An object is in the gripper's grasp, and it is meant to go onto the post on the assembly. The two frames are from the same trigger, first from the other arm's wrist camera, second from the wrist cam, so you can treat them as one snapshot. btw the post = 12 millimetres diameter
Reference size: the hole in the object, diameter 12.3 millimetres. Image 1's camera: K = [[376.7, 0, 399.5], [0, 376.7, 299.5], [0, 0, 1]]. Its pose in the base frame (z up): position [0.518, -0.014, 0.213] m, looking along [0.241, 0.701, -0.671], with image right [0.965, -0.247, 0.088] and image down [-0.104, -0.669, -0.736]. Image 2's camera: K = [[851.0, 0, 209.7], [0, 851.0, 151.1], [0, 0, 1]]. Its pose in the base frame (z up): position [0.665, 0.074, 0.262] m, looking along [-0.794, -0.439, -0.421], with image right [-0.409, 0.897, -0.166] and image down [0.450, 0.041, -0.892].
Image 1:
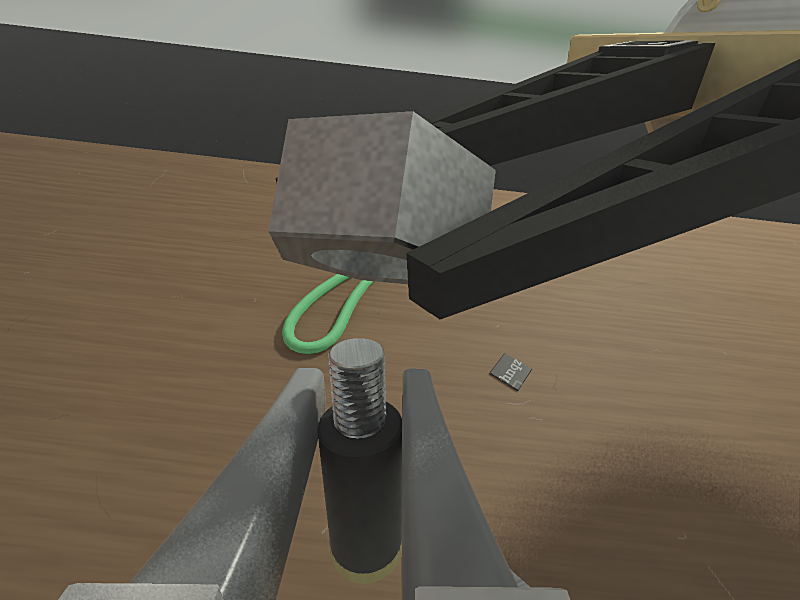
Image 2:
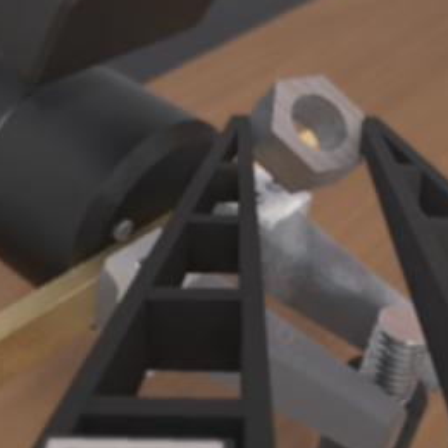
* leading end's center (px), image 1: [372, 266]
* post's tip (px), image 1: [356, 351]
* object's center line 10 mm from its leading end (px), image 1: [386, 173]
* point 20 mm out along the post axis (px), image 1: [351, 259]
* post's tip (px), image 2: [407, 322]
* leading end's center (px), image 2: [292, 146]
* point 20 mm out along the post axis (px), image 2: [435, 247]
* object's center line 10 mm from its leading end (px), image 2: [319, 122]
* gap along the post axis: 29.2 mm
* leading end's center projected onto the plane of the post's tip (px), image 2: [267, 259]
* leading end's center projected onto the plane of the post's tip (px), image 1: [378, 475]
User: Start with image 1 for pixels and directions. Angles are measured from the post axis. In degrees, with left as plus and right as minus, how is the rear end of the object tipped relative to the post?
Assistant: -11°
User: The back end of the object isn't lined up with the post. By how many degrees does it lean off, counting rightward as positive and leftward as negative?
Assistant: +11°
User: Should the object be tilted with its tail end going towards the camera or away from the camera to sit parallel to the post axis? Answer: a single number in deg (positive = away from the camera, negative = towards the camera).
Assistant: -29
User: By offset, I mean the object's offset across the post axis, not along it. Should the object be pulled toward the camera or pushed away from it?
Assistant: pushed
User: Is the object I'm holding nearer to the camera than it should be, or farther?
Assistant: It's nearer than it should be.
